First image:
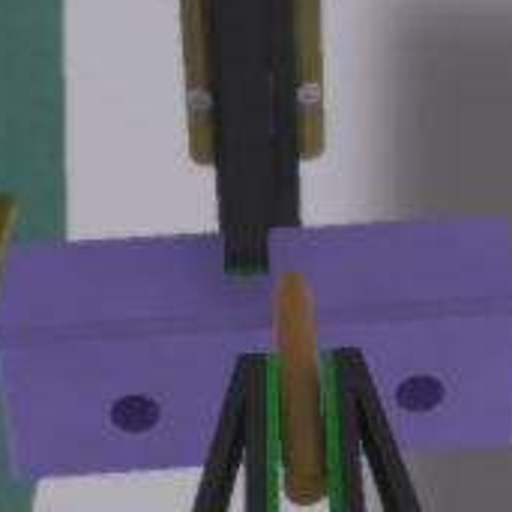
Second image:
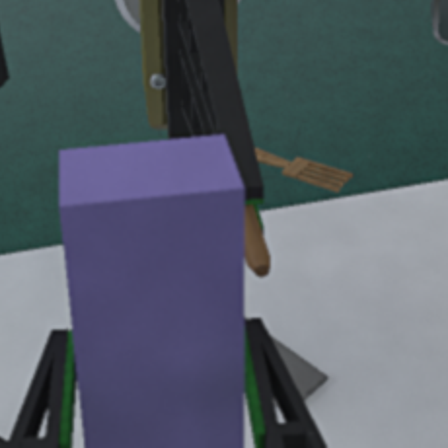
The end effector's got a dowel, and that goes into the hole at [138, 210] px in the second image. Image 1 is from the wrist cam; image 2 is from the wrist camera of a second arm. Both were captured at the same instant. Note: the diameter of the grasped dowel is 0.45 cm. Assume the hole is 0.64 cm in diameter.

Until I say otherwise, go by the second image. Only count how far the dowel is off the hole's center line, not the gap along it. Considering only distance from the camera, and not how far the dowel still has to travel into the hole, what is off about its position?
It is too far from the camera
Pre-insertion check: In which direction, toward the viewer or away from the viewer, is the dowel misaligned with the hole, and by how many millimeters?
Away from the viewer, 19.6 mm
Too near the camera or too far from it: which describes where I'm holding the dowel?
Too far from it.
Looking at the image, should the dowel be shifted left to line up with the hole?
Yes
